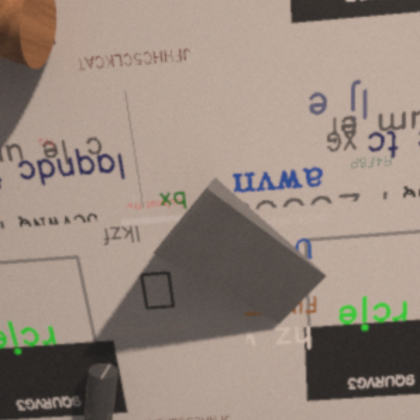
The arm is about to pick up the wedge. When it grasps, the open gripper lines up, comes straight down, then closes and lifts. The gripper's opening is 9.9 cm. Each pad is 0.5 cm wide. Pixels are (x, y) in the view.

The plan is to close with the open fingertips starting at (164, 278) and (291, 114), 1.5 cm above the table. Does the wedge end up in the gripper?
Yes.
